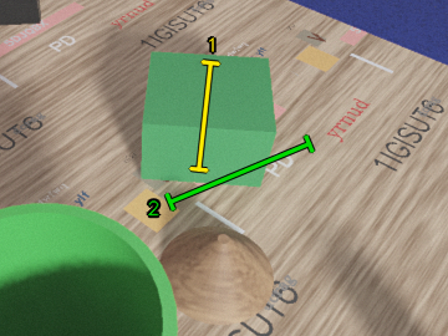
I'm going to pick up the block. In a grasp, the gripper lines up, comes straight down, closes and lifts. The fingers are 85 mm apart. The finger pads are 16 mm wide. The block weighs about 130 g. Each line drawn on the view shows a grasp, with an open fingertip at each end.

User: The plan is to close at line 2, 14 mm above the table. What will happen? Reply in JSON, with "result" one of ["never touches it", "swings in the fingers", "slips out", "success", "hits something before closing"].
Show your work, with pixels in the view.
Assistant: Open fingertips: [170, 202] and [309, 143]
Way in: clear.
The fingers overlap it by 25 mm from their tips.
They meet a corner or a slope.
That's too steep for friction to hold.
Answer: {"result": "slips out"}
